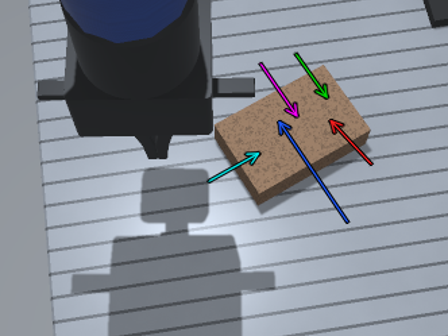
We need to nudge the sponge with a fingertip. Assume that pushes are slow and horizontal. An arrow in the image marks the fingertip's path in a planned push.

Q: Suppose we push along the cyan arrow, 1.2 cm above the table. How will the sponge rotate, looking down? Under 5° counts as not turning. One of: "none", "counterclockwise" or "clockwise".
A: none
